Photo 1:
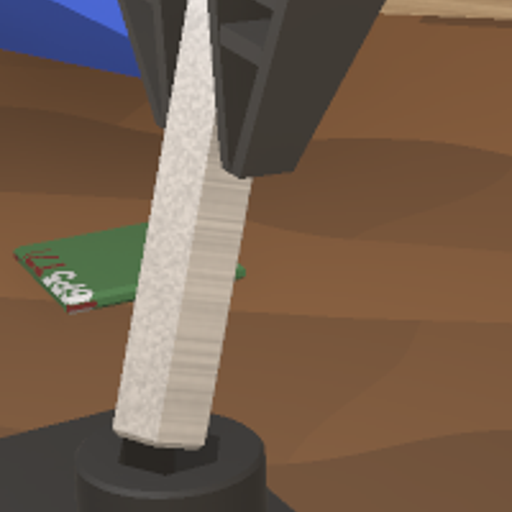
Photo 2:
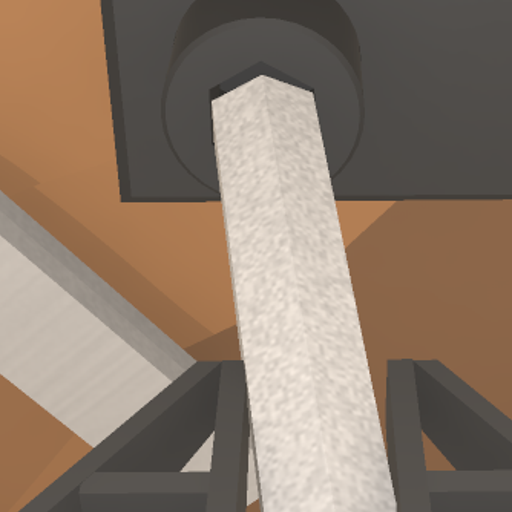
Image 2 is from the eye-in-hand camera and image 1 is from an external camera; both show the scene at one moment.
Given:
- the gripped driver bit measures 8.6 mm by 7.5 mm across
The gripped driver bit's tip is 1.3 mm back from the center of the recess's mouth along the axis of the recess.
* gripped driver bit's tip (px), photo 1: [158, 438]
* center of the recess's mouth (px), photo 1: [169, 450]
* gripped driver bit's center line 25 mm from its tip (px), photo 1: [212, 135]
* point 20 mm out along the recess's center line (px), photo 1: [157, 221]
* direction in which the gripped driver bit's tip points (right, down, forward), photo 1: [-0.18, 0.98, 0.07]
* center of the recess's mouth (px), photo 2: [262, 117]
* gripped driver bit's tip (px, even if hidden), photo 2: [262, 113]
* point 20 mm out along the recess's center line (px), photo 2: [252, 255]
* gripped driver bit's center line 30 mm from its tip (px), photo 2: [317, 456]
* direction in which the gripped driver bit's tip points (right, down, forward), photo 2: [-0.13, -0.76, 0.63]
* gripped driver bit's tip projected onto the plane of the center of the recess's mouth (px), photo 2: [262, 106]
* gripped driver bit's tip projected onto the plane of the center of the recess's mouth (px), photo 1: [159, 452]
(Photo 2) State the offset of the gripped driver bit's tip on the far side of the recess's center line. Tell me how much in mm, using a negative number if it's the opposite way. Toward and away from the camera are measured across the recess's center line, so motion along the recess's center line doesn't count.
-1
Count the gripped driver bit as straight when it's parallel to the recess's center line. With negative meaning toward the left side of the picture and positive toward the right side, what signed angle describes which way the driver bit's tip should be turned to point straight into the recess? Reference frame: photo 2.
+9°
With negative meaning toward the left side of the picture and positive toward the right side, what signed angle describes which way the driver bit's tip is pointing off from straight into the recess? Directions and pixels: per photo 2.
-9°
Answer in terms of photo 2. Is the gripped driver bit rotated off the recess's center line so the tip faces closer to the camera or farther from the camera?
closer
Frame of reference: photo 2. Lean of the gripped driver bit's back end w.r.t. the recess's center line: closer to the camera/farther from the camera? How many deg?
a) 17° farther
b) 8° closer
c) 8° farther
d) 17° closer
a
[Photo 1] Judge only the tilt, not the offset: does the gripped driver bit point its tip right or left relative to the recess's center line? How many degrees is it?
left, 13°
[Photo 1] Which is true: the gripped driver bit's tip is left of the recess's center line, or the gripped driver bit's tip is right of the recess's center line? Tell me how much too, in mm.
left, 1 mm
